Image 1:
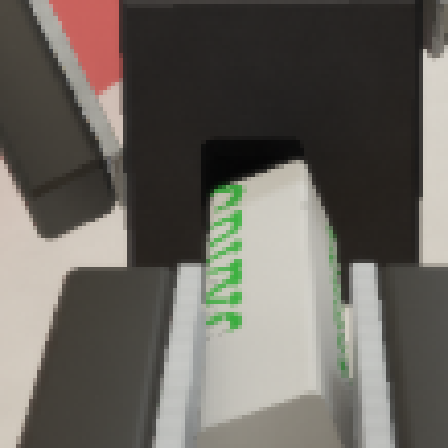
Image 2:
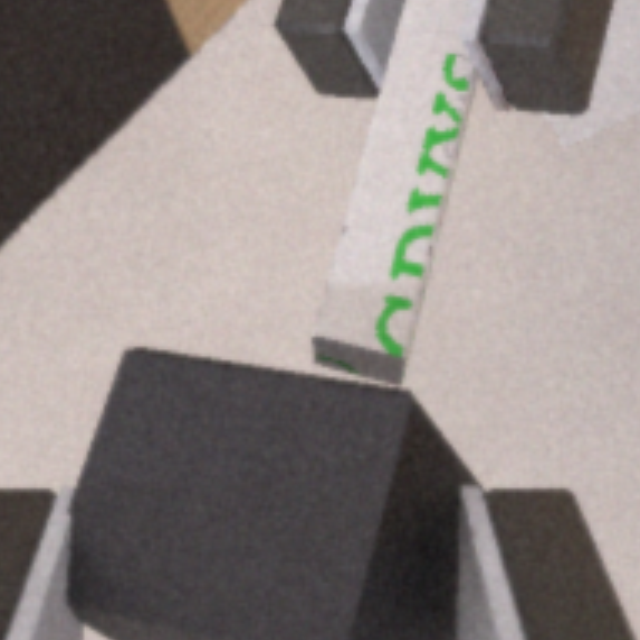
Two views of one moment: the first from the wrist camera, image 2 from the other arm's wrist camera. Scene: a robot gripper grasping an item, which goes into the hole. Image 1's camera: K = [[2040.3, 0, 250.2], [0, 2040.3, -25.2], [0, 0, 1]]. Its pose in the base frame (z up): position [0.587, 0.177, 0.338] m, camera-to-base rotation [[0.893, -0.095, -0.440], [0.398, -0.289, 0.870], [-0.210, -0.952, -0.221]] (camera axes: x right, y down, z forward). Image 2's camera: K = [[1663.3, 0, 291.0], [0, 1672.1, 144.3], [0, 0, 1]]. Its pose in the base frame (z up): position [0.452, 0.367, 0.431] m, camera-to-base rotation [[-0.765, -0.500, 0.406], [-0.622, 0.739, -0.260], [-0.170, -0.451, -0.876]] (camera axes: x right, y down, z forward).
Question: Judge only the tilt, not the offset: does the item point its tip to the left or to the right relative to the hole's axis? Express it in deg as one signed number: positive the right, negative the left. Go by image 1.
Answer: -1
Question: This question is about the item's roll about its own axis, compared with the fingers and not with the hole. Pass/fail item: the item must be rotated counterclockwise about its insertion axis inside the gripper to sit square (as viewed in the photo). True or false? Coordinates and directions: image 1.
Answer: False
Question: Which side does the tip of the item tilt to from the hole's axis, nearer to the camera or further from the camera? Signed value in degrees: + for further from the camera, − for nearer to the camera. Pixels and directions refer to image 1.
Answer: 1
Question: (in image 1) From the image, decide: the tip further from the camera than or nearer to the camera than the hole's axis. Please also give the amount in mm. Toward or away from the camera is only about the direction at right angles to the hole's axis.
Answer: further, 0.1 mm
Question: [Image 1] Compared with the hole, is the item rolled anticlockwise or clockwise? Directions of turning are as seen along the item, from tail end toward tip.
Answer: anticlockwise
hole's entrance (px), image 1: [252, 186]
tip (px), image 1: [273, 220]
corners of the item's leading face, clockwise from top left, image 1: [207, 192], [303, 158], [338, 248], [244, 281]
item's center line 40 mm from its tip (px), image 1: [278, 412]
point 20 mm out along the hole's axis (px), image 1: [248, 267]
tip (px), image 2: [358, 361]
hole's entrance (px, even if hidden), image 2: [353, 444]
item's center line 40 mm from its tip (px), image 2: [447, 21]
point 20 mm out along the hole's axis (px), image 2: [406, 259]
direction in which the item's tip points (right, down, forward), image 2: [-0.26, 0.87, -0.41]
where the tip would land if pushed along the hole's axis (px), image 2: [334, 441]
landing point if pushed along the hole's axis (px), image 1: [274, 188]
